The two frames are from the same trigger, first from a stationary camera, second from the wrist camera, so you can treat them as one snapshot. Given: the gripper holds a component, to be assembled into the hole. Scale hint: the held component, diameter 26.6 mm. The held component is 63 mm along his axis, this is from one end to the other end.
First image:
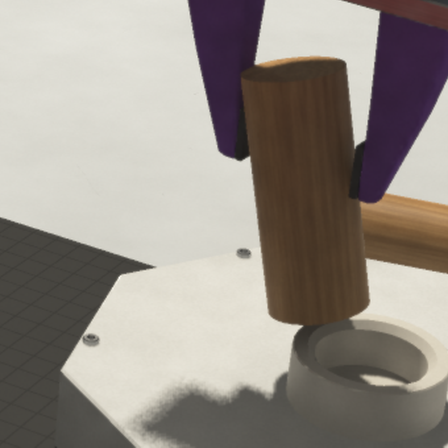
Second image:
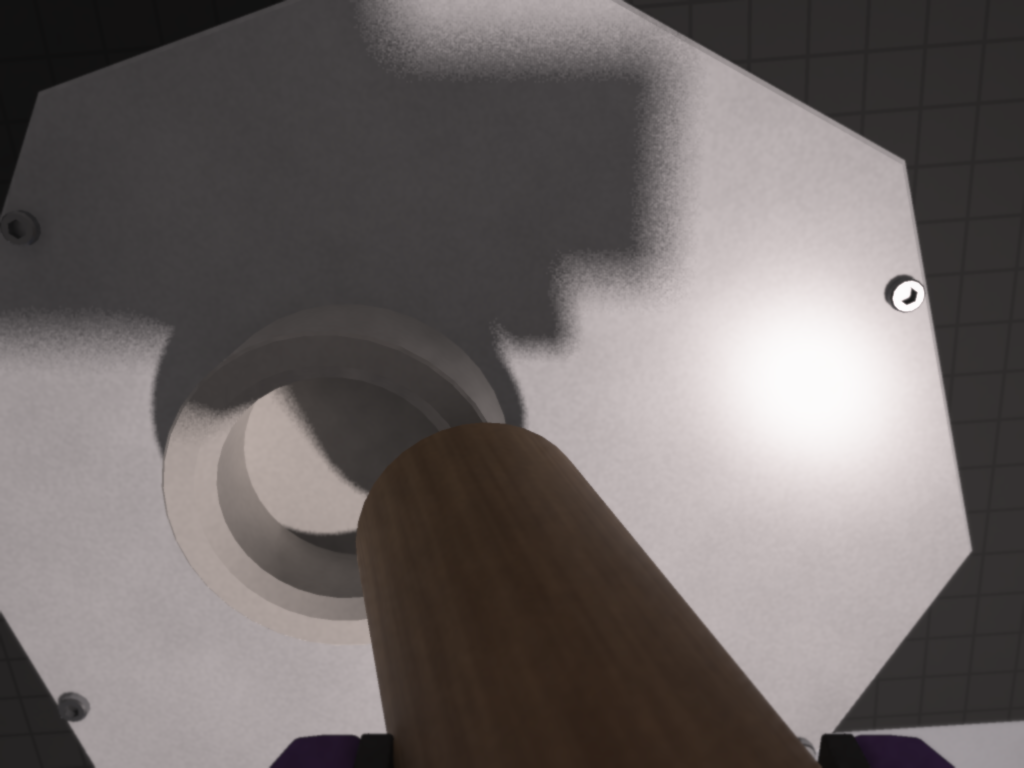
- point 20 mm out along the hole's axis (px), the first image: [383, 282]
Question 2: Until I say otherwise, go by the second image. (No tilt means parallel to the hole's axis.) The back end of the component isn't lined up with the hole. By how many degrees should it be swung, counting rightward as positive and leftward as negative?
-14°
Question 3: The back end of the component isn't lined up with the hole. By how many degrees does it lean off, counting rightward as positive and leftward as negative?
+14°
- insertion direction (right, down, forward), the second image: [0.00, -0.32, 0.95]
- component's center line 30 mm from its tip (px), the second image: [560, 716]
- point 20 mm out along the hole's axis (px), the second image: [293, 593]
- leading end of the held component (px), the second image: [476, 533]
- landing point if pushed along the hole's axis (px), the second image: [478, 506]
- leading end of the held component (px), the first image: [319, 305]
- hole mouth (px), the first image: [372, 351]
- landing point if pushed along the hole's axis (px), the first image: [315, 328]
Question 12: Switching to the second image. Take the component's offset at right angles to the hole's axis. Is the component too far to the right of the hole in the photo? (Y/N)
Y
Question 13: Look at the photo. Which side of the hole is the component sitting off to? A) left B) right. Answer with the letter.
B
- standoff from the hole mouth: 6.8 mm
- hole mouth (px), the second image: [335, 500]
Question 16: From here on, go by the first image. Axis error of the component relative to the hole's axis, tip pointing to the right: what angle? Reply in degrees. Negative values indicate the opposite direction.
14
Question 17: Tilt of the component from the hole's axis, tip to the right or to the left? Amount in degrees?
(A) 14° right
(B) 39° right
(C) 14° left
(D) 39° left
A
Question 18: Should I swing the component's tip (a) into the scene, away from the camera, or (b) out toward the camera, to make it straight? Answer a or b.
a
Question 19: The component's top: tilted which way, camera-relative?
Away from the camera.
